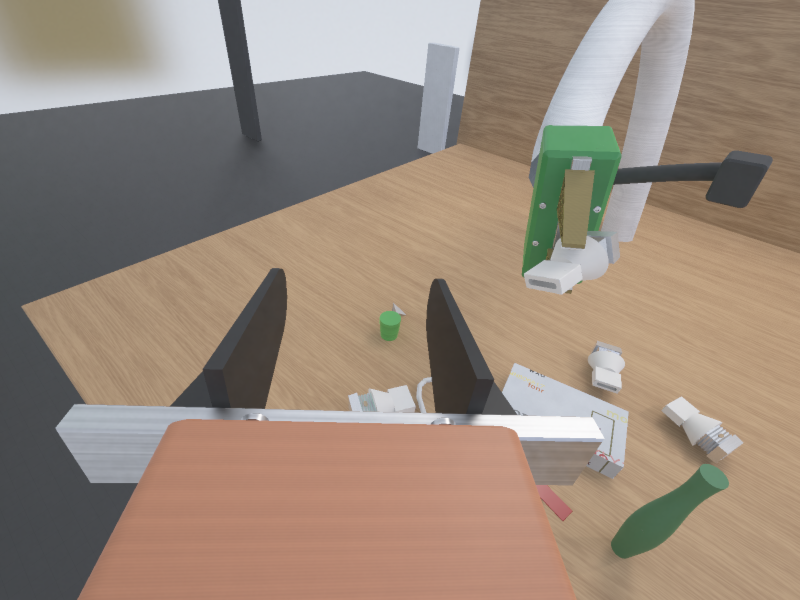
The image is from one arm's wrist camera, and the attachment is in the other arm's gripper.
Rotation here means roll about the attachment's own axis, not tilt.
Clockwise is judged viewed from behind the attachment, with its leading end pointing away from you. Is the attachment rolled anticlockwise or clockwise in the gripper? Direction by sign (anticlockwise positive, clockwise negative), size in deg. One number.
-22
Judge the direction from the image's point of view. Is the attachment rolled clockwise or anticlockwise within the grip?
anticlockwise
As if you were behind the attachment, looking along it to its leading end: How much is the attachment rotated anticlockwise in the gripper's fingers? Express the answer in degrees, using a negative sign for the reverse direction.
-22
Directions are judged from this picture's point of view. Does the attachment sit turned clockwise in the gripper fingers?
no
